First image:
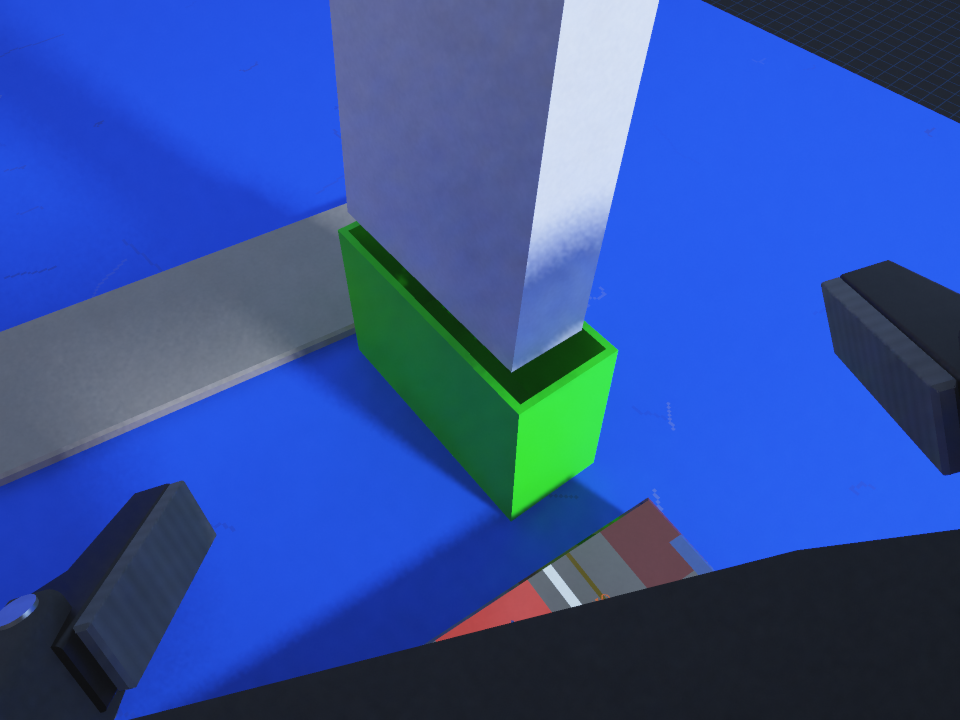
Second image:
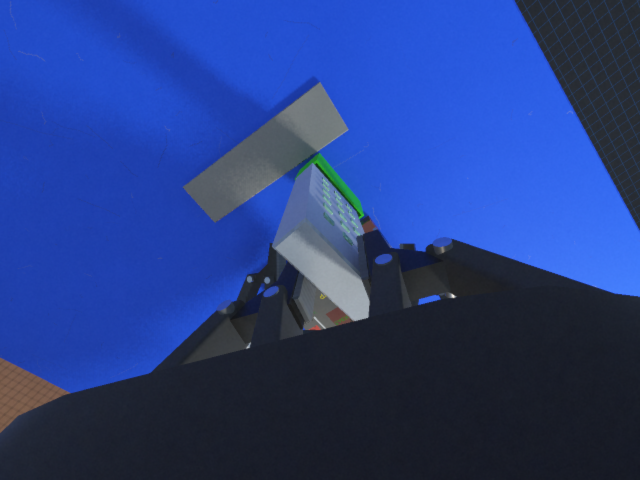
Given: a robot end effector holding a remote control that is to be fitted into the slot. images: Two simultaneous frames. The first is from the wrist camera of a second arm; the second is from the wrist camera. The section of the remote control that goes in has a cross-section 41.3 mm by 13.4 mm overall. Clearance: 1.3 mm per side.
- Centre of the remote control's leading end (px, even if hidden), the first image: (457, 271)
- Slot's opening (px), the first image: (469, 286)
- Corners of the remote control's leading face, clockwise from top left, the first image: (354, 216), (413, 190), (573, 332), (511, 369)
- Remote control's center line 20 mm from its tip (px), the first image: (463, 164)
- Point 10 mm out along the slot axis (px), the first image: (468, 237)
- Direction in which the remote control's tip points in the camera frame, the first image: [-0.06, 0.64, 0.77]
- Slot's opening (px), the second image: (330, 198)
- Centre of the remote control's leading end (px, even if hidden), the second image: (327, 194)
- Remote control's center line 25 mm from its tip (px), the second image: (328, 207)
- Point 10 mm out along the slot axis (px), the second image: (329, 202)
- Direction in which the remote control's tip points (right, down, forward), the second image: [-0.05, -0.40, 0.92]
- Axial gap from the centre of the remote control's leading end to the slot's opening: 1 mm
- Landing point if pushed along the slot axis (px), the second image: (327, 194)
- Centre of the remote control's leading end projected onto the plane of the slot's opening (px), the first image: (458, 275)
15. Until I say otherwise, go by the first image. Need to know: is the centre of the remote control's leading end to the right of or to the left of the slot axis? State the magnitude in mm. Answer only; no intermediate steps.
2 mm left
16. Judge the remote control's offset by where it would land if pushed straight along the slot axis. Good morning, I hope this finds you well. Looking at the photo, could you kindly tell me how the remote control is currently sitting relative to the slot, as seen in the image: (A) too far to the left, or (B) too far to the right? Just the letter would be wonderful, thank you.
A
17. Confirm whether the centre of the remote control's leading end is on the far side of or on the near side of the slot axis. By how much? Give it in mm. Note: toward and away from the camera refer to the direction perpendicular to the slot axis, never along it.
2 mm to the far side
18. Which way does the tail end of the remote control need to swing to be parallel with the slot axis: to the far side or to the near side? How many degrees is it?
1 degree to the near side
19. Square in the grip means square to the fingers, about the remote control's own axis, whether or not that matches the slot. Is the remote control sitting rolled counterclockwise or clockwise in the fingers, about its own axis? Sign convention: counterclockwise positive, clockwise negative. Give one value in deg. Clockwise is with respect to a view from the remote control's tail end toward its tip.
21
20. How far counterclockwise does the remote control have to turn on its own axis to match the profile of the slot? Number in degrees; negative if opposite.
-1
